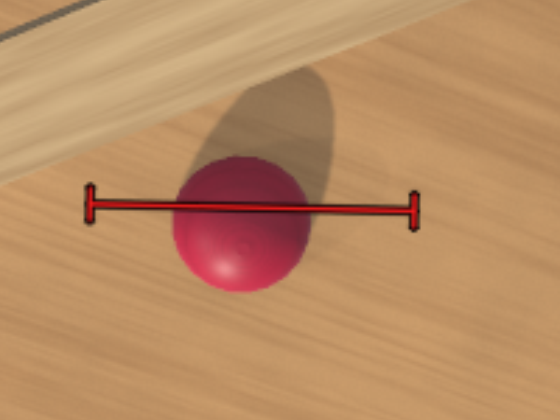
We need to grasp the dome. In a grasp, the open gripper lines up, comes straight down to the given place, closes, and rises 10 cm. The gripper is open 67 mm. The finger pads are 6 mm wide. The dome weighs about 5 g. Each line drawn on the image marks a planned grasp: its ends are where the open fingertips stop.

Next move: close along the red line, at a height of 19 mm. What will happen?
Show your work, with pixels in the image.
Open fingertips: [90, 204] and [414, 210]
Way in: clear.
Between the pads: nothing. They close 5 mm short of it.
Answer: The fingers miss it, and close on air.
